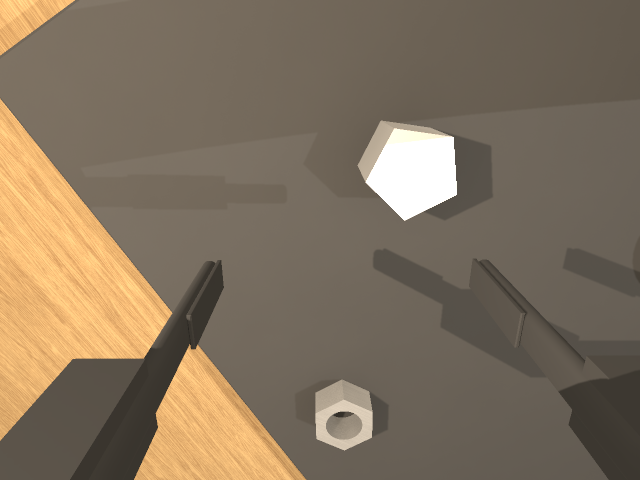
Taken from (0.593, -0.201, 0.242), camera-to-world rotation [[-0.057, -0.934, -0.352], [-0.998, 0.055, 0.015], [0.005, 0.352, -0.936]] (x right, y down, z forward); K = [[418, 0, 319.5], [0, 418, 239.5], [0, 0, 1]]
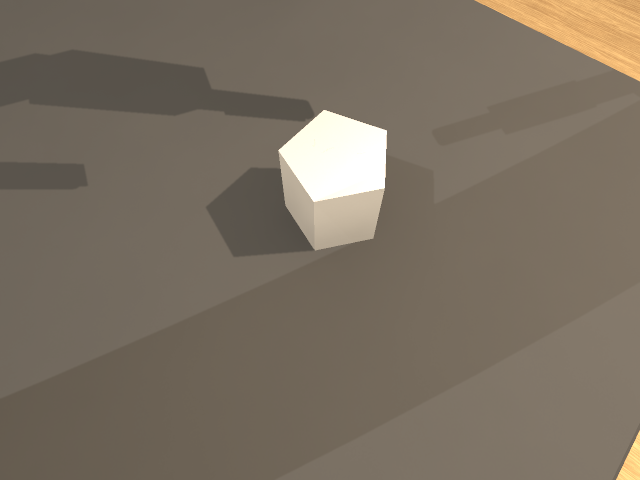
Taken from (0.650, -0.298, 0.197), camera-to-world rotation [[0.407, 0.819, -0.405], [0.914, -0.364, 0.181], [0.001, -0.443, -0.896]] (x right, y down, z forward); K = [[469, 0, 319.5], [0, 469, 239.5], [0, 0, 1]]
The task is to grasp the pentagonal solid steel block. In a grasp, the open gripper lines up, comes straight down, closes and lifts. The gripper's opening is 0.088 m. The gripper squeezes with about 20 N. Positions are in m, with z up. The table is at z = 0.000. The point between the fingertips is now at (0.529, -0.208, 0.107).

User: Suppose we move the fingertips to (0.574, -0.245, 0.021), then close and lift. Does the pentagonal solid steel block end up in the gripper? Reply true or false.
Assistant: false
